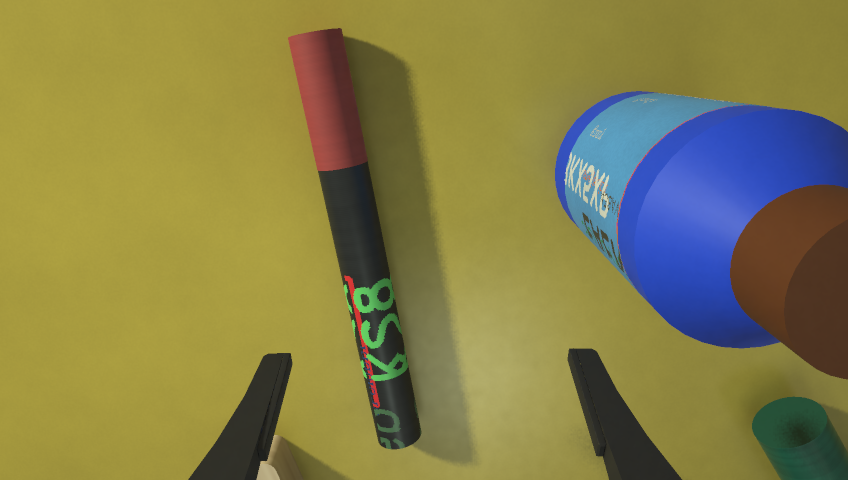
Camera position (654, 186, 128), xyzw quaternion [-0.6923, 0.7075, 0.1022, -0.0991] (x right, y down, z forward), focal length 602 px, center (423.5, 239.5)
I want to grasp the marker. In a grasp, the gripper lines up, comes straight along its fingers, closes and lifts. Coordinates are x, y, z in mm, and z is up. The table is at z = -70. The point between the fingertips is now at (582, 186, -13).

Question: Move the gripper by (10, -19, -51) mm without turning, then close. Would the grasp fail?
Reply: Yes.

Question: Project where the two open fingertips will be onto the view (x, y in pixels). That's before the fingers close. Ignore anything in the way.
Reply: (378, 257) and (590, 253)

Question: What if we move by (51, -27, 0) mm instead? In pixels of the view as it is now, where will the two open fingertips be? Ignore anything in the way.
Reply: (390, 159) and (694, 153)
